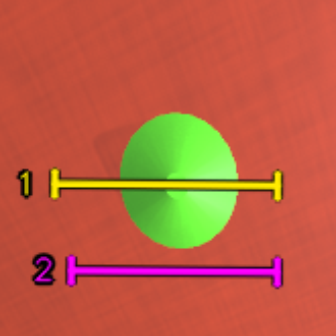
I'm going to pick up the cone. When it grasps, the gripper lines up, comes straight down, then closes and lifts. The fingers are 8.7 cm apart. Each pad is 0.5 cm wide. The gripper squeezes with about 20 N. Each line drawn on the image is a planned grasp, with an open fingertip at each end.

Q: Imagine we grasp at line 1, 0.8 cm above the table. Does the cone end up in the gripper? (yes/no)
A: no
